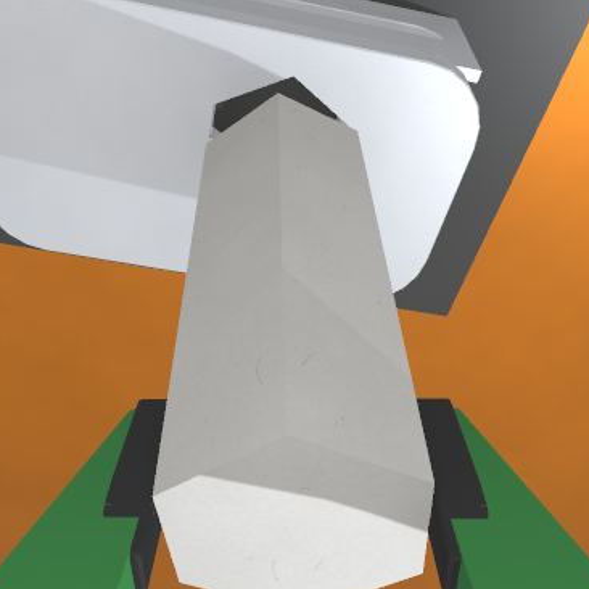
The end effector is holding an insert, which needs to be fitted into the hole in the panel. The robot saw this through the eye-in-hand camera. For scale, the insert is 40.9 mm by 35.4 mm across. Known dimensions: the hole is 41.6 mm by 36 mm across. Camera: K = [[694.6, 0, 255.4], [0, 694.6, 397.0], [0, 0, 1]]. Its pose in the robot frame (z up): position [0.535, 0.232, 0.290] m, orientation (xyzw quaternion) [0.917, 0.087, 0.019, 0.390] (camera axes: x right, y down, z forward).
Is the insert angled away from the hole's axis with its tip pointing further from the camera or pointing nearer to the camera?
Further
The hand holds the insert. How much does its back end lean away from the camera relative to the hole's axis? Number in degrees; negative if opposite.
-2
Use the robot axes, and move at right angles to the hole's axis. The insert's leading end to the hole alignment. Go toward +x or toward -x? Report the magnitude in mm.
-x, 1.5 mm
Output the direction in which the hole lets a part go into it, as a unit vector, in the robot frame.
[0.00, 0.00, -1.00]
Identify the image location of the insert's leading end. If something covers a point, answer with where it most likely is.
(284, 178)
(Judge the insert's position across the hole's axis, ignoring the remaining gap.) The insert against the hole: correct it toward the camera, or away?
away
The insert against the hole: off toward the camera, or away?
toward the camera
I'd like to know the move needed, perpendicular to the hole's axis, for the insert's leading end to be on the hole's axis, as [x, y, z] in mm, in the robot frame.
[-1.5, -2.6, 0.0]
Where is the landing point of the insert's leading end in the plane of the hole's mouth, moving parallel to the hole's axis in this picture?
(284, 148)
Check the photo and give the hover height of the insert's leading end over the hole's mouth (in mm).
15.6 mm
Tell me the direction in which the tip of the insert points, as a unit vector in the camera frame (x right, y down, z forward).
[0.01, -0.69, 0.72]
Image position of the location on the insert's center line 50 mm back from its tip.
(288, 300)
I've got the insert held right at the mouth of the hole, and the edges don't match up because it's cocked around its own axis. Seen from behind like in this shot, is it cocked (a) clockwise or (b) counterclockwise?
b
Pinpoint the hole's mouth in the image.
(276, 156)
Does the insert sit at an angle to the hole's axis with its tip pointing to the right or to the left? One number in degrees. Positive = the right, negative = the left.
-1
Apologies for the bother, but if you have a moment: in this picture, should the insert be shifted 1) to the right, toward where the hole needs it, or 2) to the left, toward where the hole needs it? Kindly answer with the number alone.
2
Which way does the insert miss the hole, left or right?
right
